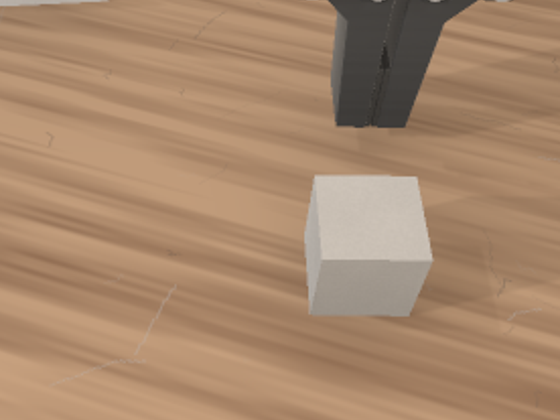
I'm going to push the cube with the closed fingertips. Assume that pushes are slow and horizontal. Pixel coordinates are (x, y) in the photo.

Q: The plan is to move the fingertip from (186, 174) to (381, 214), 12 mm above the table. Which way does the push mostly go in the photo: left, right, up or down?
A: right

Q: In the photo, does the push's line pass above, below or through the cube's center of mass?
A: Above it

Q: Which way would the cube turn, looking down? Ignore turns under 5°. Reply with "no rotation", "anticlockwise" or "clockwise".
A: clockwise
